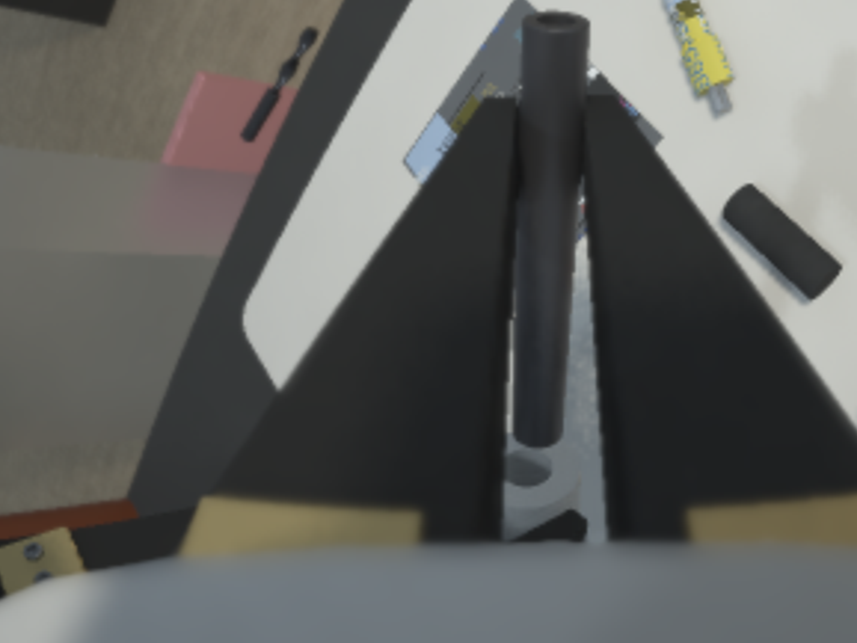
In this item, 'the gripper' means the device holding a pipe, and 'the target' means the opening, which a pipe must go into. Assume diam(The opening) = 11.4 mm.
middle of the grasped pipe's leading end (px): (537, 430)
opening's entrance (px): (526, 467)
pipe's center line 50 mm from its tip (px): (546, 229)
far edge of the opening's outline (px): (526, 449)
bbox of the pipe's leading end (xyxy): [511, 412, 563, 448]
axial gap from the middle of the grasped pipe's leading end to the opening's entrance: 9 mm
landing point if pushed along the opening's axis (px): (538, 460)
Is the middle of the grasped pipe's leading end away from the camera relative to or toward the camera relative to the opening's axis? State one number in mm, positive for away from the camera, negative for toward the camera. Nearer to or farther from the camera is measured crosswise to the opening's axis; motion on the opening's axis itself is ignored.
+2
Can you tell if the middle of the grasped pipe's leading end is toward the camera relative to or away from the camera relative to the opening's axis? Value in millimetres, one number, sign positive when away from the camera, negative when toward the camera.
+2
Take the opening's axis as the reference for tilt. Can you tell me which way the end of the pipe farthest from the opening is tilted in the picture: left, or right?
Right
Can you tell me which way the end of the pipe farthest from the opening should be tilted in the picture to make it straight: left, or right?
Left
